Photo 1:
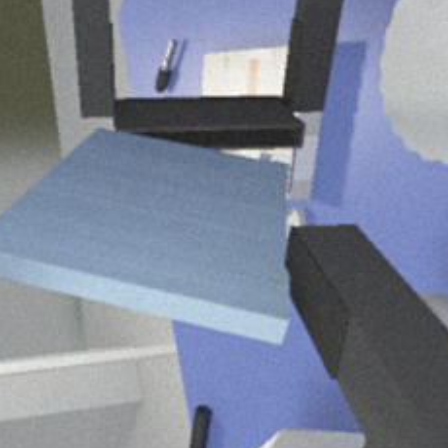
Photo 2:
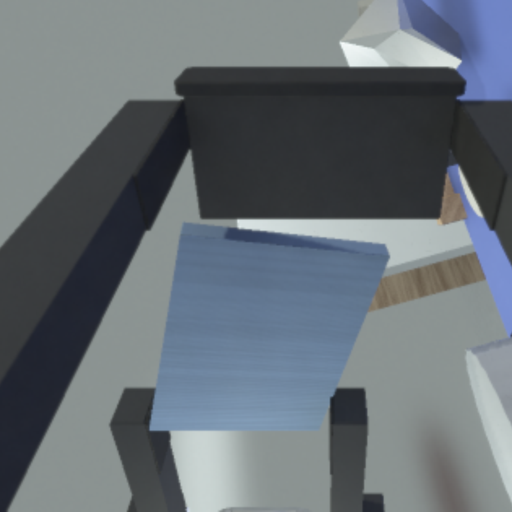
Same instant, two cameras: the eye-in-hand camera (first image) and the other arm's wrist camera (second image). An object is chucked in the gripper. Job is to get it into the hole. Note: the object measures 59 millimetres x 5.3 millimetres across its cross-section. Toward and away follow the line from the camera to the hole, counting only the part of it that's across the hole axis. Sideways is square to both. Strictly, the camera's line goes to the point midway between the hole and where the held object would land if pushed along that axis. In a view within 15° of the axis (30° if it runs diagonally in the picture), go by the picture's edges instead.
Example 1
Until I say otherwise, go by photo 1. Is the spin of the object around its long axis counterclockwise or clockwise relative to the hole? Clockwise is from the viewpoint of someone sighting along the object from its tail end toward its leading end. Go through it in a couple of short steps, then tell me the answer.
Across its leading end, its midline runs from [97, 135] to [283, 172]
Matched to the hole, that would run from [97, 148] to [286, 158]
So it's rolled about 8° clockwise
So: clockwise
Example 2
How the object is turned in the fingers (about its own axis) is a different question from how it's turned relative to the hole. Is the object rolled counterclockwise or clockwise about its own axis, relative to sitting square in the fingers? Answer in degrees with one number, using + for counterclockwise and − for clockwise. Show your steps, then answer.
Across its leading end, its midline runs from [97, 135] to [283, 172]
Square in the fingers, that would run from [97, 148] to [286, 158]
So it's rolled about 8° clockwise
So: -8
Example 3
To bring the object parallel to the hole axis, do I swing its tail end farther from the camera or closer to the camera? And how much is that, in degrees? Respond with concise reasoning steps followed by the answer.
Leading end at [188, 153]
50 mm back along its center line: [156, 218]
If it were straight, that would be at [211, 221]
The difference has a component of 21.5 px closer to the camera
At about 3.94 px/mm, that's 21.5 / 3.94 = 5.5 mm
Its tail end leans asin(5.5 / 50) = 6° that way, so its leading end points farther from the camera
So: 6° farther
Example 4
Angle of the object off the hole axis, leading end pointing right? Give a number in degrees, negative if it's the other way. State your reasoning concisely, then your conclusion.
Leading end at [188, 153]
50 mm back along its center line: [156, 218]
If it were straight, that would be at [211, 221]
The difference has a component of 49.0 px left
At about 4.36 px/mm, that's 49.0 / 4.36 = 11.2 mm
Its tail end leans asin(11.2 / 50) = 13° that way, so its leading end points right
So: 13
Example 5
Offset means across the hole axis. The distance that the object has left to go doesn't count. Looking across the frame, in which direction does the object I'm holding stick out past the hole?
To the left.
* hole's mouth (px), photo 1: [210, 139]
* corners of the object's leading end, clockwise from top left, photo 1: [98, 127], [285, 163], [281, 180], [97, 143]
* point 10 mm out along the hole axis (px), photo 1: [214, 148]
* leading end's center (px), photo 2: [290, 239]
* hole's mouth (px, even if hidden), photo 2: [320, 210]
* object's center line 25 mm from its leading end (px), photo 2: [272, 303]
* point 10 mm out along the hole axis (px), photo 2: [320, 240]
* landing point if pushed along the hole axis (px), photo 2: [289, 207]
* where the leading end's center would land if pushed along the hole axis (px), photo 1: [184, 143]
